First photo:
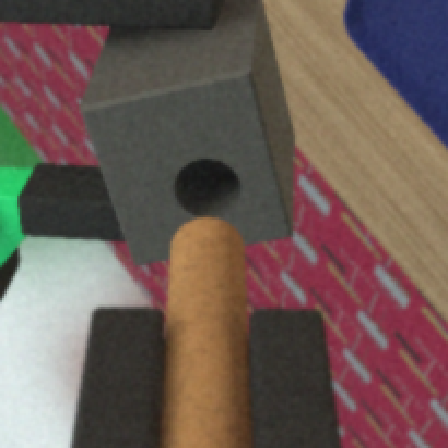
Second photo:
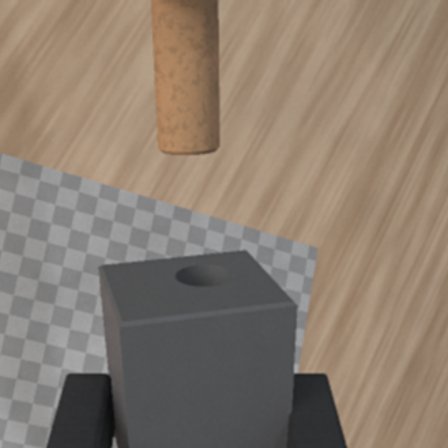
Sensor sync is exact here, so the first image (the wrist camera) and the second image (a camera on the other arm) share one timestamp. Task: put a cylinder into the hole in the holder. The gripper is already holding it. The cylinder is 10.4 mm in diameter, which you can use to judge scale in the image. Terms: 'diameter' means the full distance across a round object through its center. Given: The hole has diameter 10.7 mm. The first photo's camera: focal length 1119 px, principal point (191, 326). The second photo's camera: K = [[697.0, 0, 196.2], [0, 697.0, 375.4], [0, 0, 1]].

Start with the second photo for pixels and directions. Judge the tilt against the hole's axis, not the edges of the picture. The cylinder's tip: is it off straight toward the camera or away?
Toward, by 4°.
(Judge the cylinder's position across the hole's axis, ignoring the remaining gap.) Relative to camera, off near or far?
Far
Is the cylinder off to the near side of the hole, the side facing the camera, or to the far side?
far
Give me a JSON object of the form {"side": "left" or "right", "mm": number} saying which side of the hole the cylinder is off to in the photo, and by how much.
{"side": "left", "mm": 2}
